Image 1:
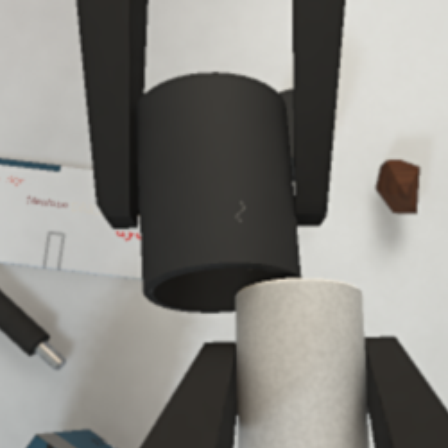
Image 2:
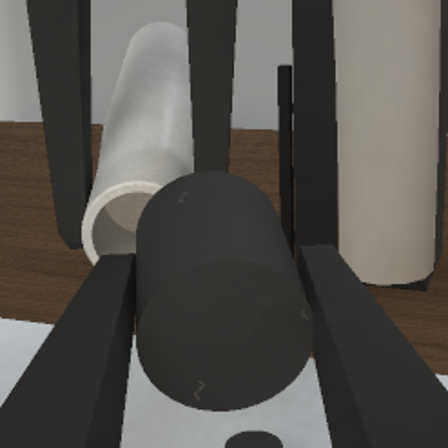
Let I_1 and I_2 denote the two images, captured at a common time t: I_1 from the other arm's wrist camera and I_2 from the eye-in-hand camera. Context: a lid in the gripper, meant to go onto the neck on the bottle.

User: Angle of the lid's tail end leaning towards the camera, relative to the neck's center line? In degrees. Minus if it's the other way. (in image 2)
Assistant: -2.6

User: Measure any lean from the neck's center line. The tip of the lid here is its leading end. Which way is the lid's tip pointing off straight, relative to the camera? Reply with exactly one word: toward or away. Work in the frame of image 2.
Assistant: toward

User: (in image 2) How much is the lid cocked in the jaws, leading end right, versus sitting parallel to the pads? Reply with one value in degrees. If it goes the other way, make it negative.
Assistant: -4.0

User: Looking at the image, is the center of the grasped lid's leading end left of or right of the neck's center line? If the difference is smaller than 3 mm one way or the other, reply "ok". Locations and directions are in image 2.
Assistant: Right

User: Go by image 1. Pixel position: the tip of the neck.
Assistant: (298, 294)

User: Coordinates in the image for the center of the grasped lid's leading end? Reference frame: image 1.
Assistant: (223, 291)

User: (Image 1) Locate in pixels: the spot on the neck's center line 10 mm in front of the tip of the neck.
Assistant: (296, 230)

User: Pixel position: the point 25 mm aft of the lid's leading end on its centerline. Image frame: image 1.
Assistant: (213, 140)

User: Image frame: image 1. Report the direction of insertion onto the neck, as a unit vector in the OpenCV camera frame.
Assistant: [0.04, 0.98, -0.20]

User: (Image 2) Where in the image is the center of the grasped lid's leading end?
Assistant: (208, 237)

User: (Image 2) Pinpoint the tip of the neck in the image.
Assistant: (139, 236)

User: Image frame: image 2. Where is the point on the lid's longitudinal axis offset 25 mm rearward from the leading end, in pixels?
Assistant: (223, 320)

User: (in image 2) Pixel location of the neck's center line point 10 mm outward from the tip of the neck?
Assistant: (136, 263)

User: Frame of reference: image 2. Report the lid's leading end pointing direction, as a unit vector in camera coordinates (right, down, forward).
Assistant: [-0.11, -0.46, 0.88]

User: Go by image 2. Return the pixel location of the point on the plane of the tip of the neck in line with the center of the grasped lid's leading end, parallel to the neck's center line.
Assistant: (208, 235)

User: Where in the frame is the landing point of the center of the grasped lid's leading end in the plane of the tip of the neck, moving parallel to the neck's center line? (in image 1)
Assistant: (223, 297)
